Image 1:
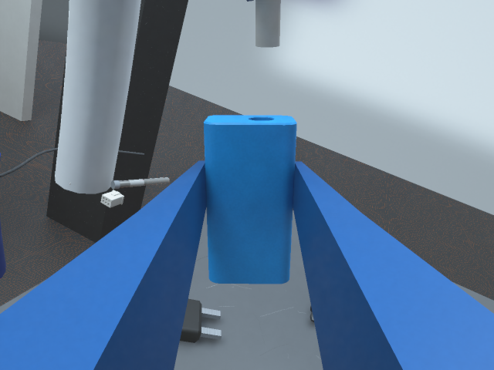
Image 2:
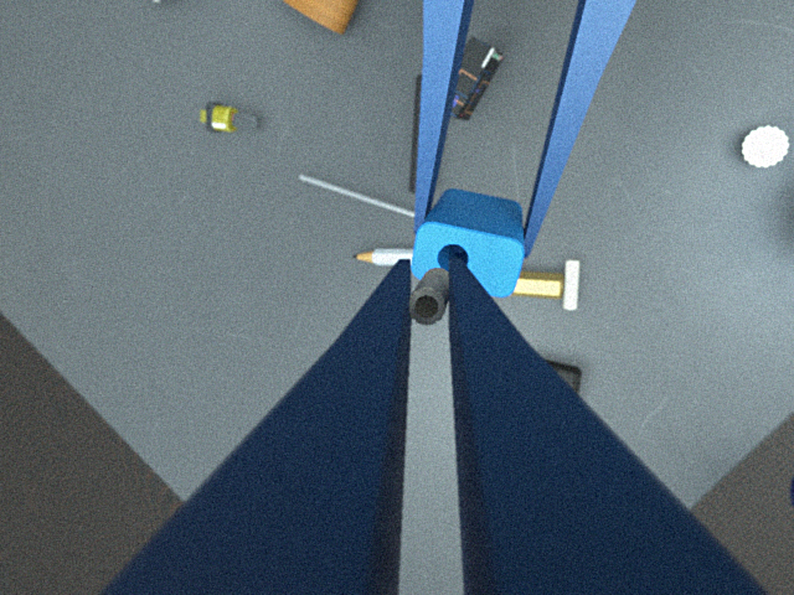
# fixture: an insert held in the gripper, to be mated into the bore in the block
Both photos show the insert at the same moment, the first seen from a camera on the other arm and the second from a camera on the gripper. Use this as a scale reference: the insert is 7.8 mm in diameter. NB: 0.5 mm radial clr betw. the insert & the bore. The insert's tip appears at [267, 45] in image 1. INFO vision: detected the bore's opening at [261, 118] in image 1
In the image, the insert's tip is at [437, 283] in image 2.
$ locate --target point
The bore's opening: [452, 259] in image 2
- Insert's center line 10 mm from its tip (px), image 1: [267, 11]
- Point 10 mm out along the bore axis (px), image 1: [261, 88]
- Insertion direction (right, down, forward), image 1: [0.00, 0.95, 0.32]
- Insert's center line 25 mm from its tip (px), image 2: [428, 302]
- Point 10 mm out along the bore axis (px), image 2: [449, 269]
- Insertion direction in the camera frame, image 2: [0.19, -0.33, 0.93]
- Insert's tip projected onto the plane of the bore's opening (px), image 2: [447, 257]
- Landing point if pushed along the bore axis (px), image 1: [266, 118]
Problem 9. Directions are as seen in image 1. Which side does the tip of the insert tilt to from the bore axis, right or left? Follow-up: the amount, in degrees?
Right, 1°
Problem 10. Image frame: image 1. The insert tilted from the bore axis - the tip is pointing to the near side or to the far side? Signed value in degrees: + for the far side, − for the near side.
+9
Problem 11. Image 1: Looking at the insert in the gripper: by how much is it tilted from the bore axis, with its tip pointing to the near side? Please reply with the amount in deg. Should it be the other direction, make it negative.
-9
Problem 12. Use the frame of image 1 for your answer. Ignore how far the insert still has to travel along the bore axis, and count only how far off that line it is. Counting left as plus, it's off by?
-1.7 mm
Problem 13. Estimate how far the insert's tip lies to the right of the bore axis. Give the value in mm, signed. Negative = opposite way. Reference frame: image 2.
-1.6
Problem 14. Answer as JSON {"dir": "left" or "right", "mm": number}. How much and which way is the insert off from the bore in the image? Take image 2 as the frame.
{"dir": "left", "mm": 1.6}
